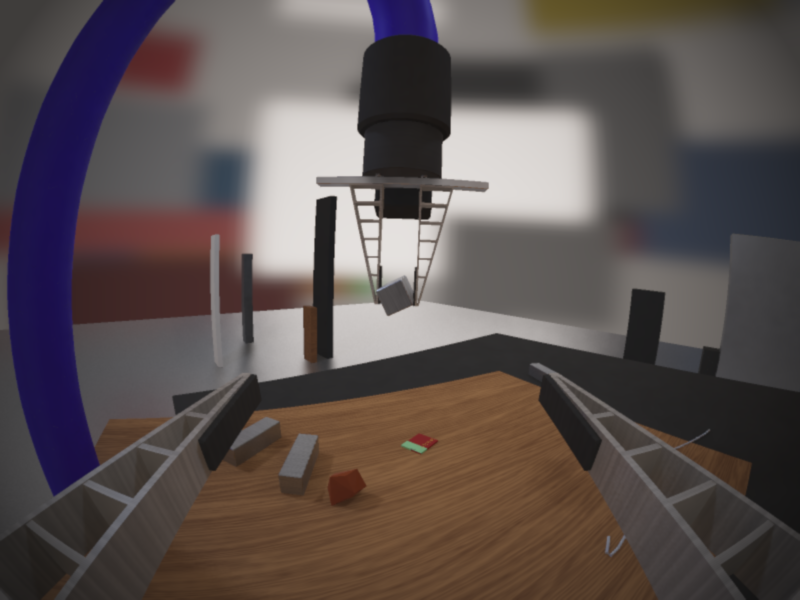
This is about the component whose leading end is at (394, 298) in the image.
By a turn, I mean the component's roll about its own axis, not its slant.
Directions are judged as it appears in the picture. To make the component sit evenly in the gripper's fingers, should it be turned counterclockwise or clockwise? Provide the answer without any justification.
Clockwise
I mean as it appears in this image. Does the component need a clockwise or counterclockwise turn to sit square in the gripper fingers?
Clockwise
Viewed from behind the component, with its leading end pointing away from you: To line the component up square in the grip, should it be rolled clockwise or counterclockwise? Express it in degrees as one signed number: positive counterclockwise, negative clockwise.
27.0
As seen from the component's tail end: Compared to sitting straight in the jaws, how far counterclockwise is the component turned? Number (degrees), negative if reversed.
-27.0
